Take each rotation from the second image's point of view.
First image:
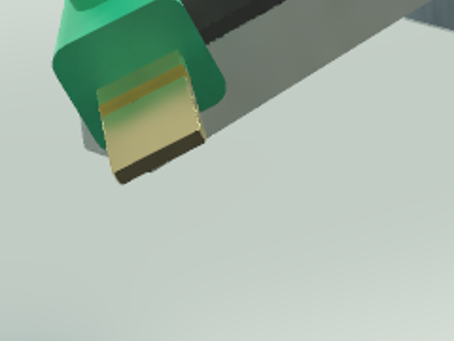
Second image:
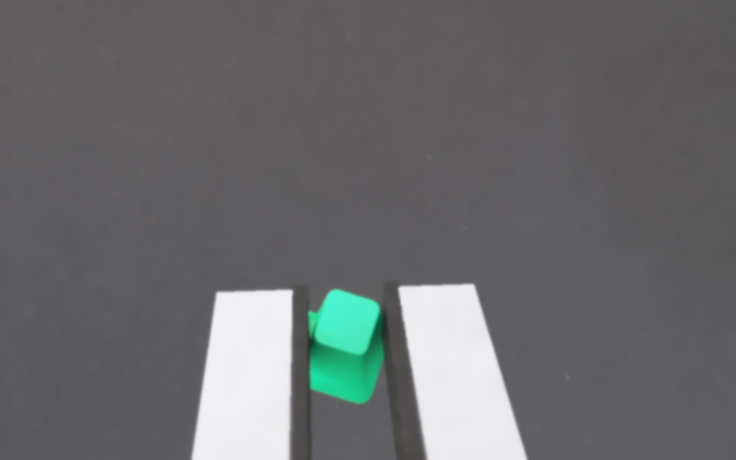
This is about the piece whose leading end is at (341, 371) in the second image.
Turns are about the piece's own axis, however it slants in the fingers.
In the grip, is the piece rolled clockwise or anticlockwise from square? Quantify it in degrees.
Clockwise, 20 degrees
